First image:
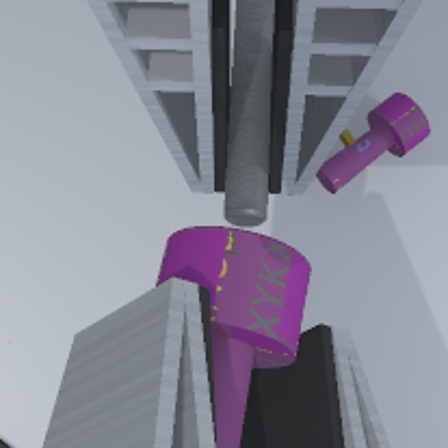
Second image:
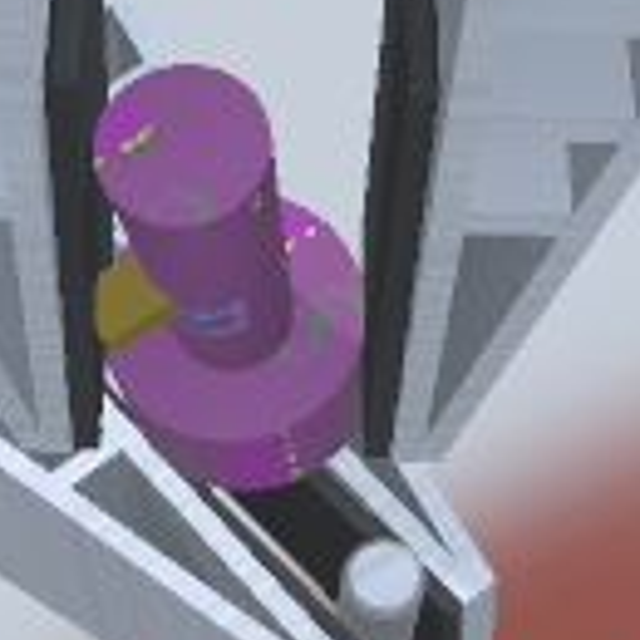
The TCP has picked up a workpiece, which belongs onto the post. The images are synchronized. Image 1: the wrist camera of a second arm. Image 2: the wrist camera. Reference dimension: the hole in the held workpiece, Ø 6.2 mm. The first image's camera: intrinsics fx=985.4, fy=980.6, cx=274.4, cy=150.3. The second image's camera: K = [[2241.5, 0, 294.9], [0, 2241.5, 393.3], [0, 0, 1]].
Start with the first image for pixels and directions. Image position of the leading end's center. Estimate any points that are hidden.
(239, 255)
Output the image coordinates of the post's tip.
(245, 220)
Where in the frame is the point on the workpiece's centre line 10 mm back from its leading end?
(221, 339)
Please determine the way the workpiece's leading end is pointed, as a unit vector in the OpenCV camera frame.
[0.18, -0.88, 0.44]
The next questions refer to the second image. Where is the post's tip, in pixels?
(384, 575)
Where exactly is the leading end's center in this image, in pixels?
(249, 371)
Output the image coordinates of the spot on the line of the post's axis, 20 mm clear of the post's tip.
(408, 462)
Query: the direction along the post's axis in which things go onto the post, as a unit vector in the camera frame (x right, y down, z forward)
[-0.04, 0.42, 0.91]
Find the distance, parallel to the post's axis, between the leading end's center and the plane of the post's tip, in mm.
10.1 mm
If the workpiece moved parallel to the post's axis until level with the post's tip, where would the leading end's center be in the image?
(247, 432)
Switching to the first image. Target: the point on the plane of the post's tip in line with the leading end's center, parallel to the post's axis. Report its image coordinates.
(243, 175)
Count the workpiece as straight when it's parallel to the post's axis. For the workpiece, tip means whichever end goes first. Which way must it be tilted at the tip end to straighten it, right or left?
left
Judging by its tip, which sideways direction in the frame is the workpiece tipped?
Right
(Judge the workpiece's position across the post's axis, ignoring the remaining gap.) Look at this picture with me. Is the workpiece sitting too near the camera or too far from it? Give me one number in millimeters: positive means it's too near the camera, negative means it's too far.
+14.3 mm
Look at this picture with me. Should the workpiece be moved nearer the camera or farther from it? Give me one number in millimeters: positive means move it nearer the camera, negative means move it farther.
-14.3 mm
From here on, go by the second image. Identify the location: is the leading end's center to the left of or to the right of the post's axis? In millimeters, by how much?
left, 10.7 mm
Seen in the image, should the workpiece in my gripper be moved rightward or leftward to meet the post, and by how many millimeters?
Rightward, 10.7 mm
